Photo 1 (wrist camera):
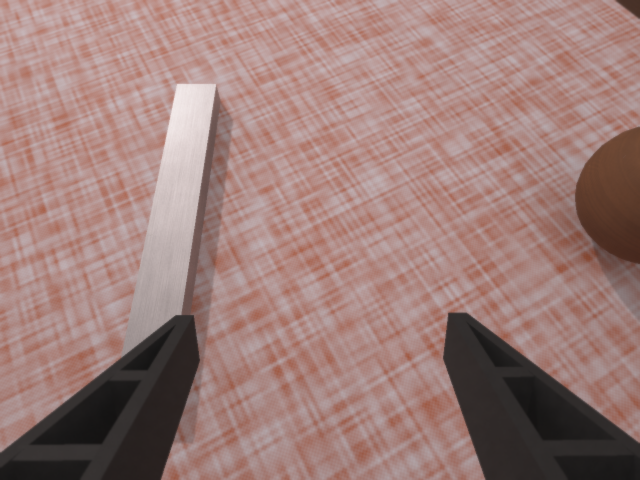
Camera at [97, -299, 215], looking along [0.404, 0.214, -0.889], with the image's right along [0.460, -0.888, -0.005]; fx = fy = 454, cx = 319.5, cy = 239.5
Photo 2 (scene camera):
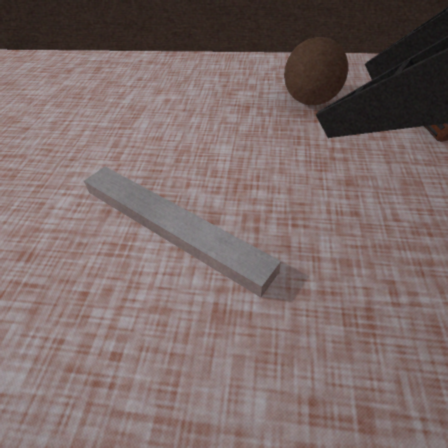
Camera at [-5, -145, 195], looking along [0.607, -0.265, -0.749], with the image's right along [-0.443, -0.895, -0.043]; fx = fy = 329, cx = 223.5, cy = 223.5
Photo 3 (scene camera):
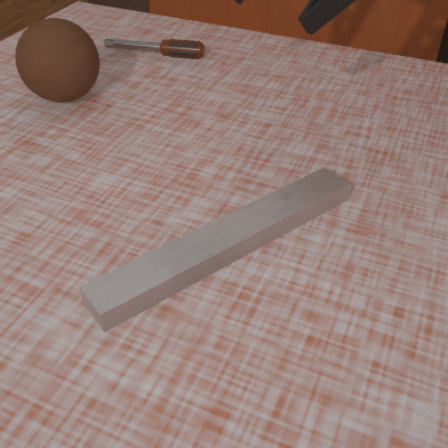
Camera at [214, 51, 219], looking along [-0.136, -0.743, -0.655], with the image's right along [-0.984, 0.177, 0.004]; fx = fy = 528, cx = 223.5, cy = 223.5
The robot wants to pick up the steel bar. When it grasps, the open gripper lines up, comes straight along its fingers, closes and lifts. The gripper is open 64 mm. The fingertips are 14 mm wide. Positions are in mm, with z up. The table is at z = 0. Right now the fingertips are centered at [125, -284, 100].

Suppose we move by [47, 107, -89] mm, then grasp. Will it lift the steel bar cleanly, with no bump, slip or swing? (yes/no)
yes

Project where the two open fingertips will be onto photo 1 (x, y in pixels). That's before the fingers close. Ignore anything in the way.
[120, 212] and [242, 210]

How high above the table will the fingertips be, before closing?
11 mm

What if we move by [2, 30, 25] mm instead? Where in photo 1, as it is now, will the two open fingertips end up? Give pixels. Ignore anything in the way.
[65, 242] and [350, 240]
